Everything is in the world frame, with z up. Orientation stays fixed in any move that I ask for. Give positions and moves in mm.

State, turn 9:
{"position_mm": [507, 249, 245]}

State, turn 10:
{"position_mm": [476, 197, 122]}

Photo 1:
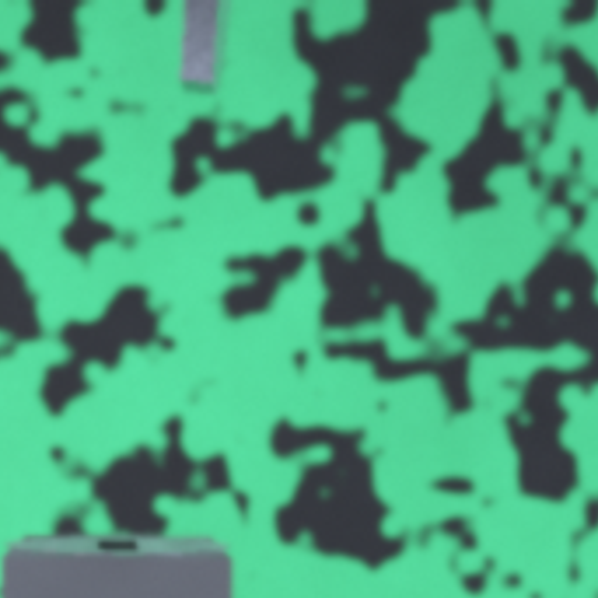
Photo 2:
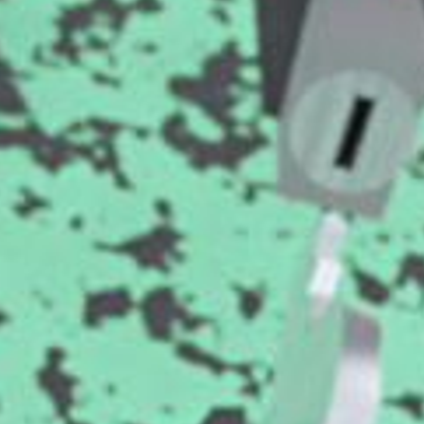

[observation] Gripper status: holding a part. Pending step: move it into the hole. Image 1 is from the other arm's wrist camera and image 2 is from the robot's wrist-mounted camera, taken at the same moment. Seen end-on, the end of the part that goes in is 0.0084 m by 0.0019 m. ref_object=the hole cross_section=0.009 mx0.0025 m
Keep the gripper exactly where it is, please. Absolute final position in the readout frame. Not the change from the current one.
[476, 197, 122]
